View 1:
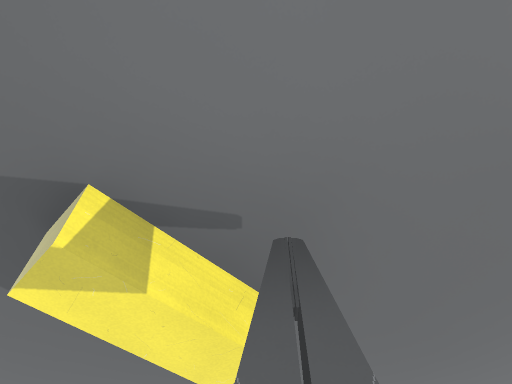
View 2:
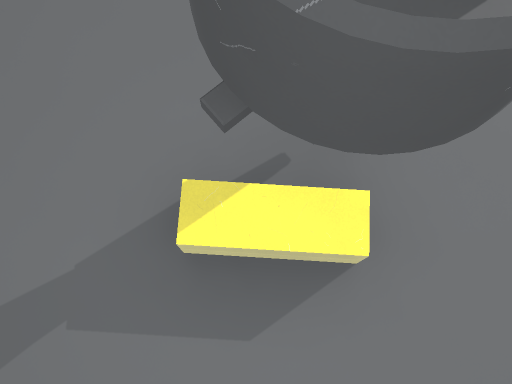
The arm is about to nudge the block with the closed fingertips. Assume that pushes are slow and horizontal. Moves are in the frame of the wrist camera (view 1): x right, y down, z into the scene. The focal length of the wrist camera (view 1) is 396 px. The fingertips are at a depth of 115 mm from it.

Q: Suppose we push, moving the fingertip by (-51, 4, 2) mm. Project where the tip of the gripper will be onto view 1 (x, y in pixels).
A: (113, 256)

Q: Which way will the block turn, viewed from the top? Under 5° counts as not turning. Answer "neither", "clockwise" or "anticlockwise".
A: anticlockwise

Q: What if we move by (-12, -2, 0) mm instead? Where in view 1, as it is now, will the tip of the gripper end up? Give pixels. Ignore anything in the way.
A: (246, 237)

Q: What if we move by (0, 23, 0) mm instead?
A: (287, 321)
